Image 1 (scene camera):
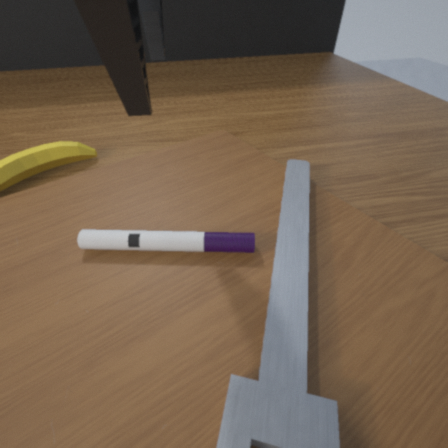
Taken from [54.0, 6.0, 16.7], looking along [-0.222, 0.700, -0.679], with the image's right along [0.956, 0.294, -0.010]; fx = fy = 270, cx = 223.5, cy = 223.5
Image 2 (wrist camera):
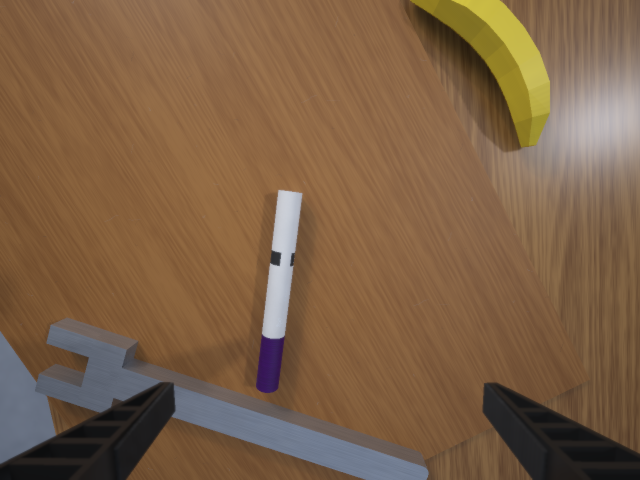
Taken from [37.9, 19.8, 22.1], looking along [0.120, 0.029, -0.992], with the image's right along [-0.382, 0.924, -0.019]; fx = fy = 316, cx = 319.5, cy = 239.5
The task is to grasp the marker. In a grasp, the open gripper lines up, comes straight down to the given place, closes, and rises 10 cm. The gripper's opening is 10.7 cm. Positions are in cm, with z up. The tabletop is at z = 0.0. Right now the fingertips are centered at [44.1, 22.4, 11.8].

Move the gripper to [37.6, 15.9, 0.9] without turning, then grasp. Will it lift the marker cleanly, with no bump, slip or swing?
No.
